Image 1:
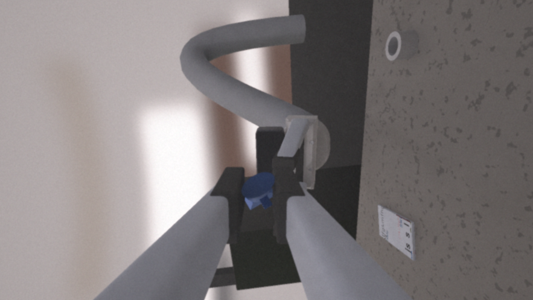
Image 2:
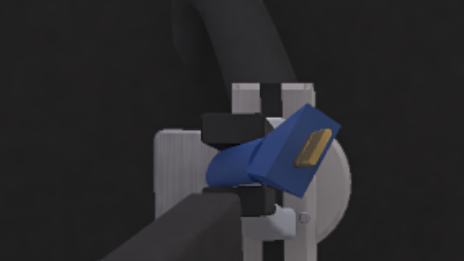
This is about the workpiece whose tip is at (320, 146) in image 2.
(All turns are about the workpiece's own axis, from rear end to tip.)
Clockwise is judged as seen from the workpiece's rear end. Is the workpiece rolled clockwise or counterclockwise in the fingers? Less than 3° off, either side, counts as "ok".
counterclockwise
